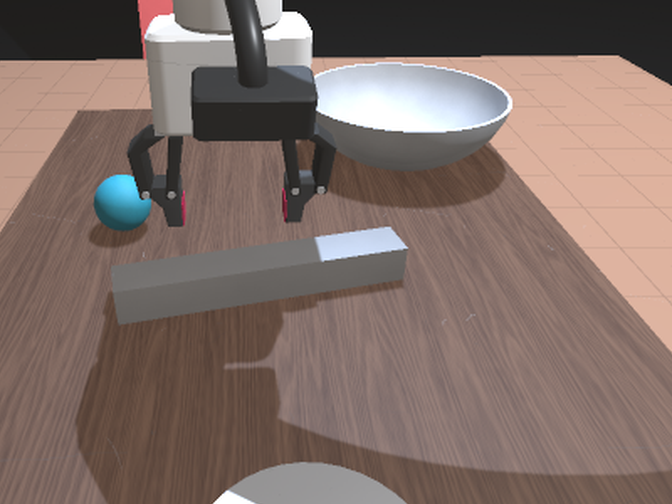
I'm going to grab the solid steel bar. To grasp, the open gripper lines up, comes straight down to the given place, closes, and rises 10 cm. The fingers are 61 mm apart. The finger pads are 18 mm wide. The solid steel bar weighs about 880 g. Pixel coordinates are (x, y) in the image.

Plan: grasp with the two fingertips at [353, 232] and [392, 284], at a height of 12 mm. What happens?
It swings in the fingers, since they grip too far from its center of mass.
